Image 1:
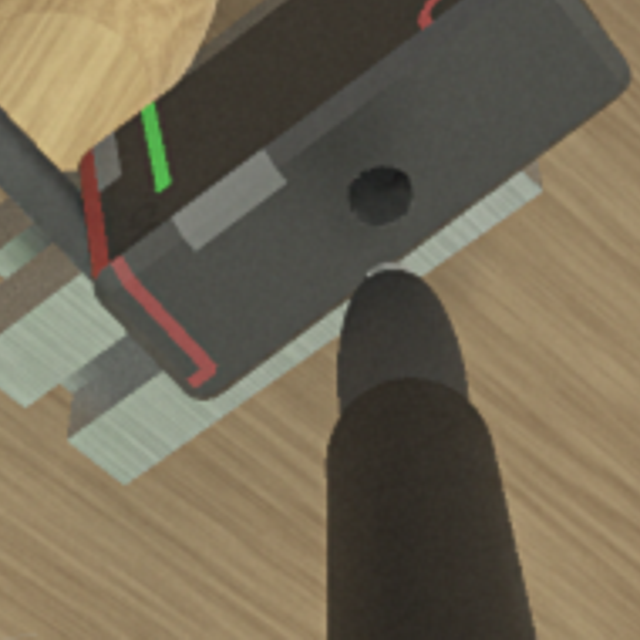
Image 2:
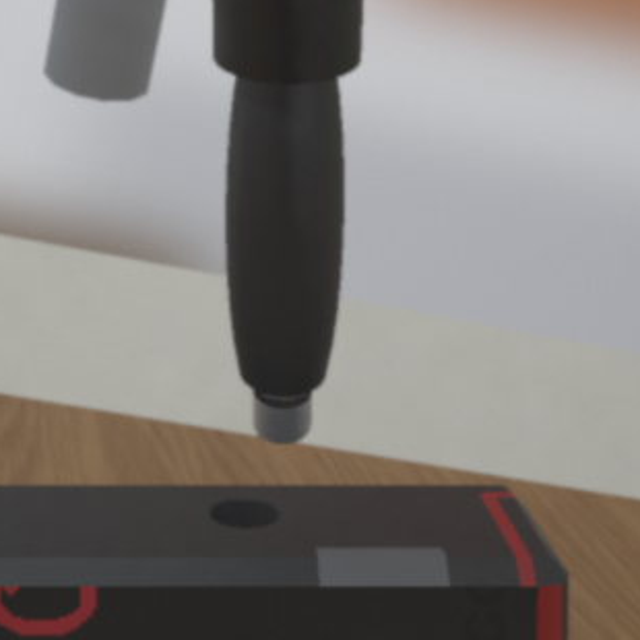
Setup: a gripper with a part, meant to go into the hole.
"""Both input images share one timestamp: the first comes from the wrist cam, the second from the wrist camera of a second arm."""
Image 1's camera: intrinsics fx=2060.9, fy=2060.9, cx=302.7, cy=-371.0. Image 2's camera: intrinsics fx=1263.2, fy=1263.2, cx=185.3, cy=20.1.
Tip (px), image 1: [391, 290]
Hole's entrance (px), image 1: [380, 196]
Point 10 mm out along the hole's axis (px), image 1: [411, 275]
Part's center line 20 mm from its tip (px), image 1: [404, 402]
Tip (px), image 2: [281, 426]
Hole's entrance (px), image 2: [244, 512]
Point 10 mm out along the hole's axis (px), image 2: [245, 369]
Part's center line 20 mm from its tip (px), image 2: [285, 176]
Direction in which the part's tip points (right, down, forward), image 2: [0.01, 0.94, 0.34]
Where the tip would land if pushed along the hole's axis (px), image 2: [281, 491]
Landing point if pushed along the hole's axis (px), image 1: [377, 252]
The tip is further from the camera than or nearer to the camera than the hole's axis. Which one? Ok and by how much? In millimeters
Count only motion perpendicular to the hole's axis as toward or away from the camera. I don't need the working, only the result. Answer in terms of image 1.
4.2 mm further
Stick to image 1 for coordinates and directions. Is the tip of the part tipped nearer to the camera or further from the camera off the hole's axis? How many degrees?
17.4° further
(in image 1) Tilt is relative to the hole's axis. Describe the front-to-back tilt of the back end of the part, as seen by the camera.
Leaning toward the camera
